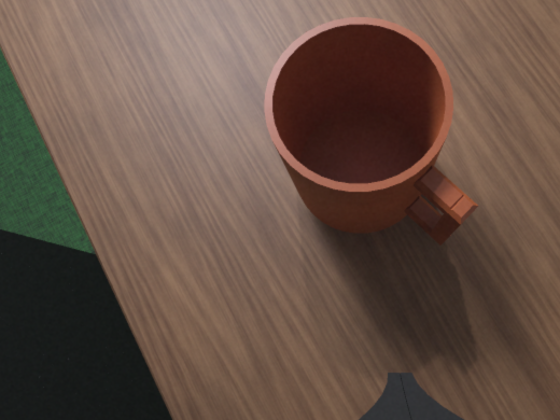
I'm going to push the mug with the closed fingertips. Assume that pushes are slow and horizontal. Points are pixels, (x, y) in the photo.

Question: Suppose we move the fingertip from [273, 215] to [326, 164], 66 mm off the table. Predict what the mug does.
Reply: It slides along with almost no turn.
